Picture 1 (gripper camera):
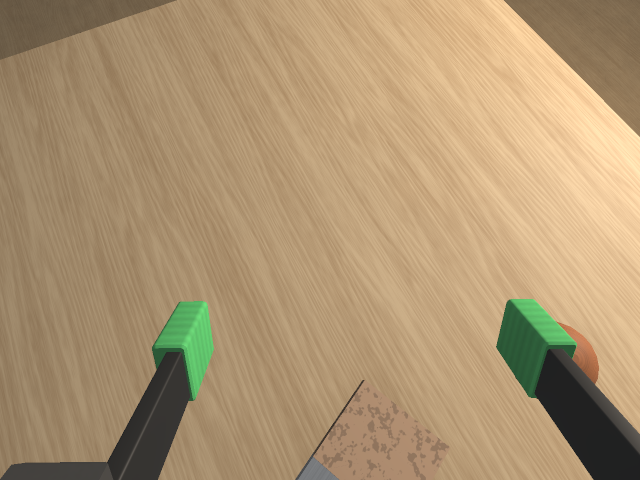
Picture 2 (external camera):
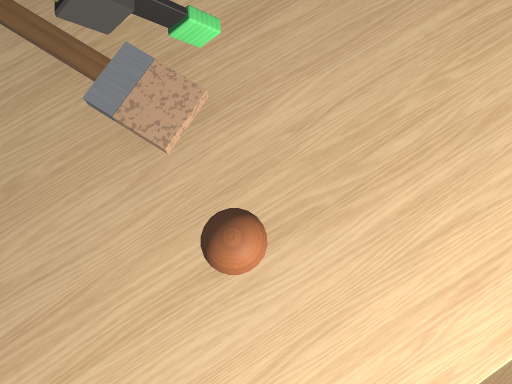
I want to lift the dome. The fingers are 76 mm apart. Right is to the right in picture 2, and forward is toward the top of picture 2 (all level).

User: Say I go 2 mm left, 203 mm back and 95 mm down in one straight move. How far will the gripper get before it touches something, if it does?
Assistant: All the way
